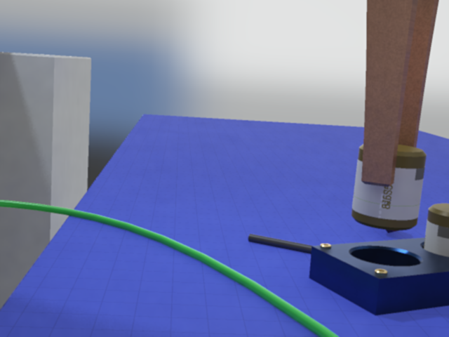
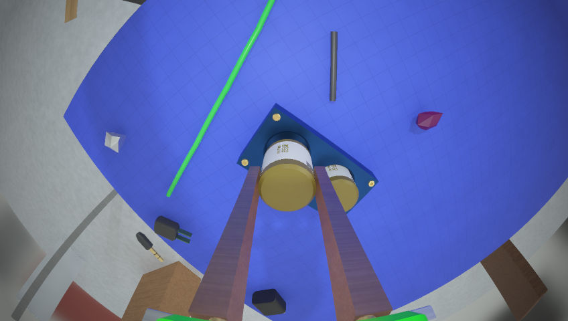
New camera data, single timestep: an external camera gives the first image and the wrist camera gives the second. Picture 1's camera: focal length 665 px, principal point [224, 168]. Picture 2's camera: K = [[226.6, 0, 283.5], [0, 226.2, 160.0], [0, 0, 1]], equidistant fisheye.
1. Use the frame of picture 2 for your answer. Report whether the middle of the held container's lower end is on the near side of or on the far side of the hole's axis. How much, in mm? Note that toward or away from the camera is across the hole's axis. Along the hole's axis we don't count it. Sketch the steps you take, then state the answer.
Picture 2: leading end at [287, 159], hole at [287, 153]
Picture 1: leading end at [383, 222], hole at [385, 255]
Let g be the gap along the axis, d the offset away from picture 2's camera, and s the offset to the right in picture 2
s ≈ 0.2 mm
In picture 2 it looks 4.4 mm out along the axis: 0.4 g + 0.91 d = 4.4
In picture 1 it looks 17.2 mm out along the axis: 0.97 g - 0.06 d + 0.25 s = 17.2
Solving: g = 17.5 mm, d = -2.9 mm
Answer: 2.9 mm to the near side

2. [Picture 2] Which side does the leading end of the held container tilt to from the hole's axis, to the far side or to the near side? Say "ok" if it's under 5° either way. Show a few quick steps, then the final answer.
If it were straight, the held container would be seen about 25° from end-on
It's seen about 27° from end-on
Its tail end leans 27 - 25 = 2° to the far side, so its leading end points to the near side
Answer: ok
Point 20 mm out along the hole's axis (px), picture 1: [389, 219]
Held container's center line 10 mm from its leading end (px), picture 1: [385, 204]
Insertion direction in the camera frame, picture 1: [-0.06, 0.99, 0.15]
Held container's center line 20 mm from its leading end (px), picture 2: [287, 173]
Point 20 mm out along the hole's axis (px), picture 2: [287, 164]
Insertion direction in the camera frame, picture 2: [0.01, -0.43, 0.90]
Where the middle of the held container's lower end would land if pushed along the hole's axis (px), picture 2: [287, 150]
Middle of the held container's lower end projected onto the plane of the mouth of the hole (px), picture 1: [380, 254]
